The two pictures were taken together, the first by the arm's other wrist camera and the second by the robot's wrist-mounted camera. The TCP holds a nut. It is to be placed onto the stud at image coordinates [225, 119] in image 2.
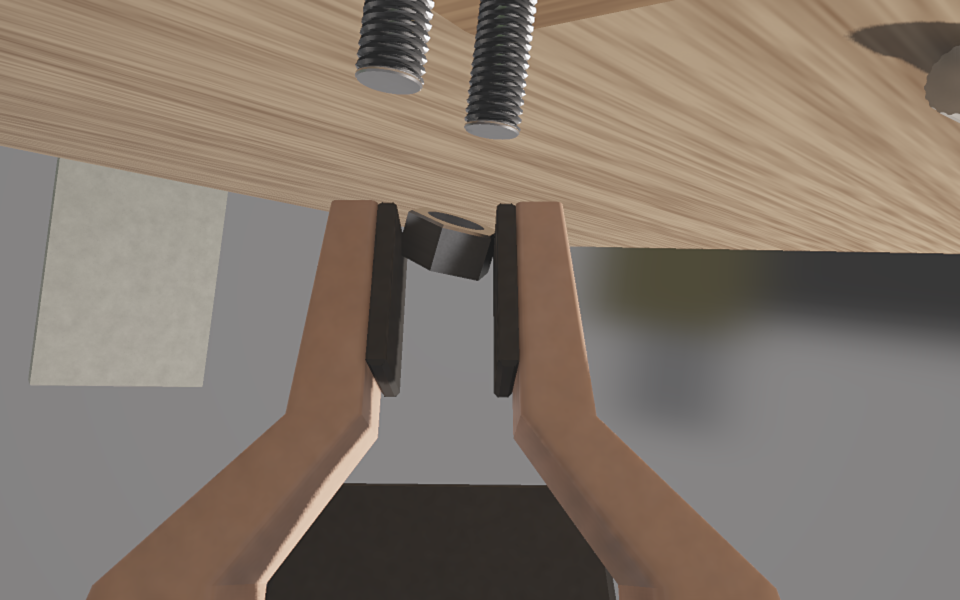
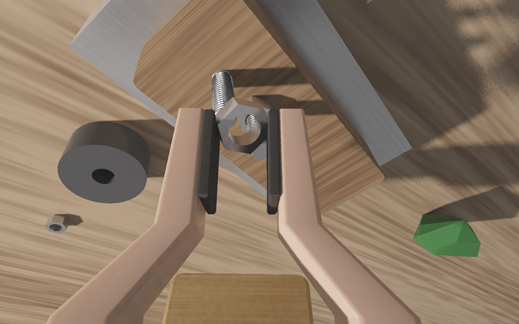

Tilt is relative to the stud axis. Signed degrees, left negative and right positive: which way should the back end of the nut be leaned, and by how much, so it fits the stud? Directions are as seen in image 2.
-10°
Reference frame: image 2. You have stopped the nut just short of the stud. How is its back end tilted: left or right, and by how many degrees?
Right, 10°
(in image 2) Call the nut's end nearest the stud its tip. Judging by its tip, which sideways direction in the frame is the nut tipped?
Left
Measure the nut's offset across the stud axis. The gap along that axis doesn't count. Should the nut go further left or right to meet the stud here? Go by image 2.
left
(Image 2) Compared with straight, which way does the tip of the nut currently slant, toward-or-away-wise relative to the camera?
Away from the camera
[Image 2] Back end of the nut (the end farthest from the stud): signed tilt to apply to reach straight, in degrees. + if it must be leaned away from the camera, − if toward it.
15°
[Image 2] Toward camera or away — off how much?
5.5 mm toward the camera.
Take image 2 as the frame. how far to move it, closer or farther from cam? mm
farther, 5.5 mm
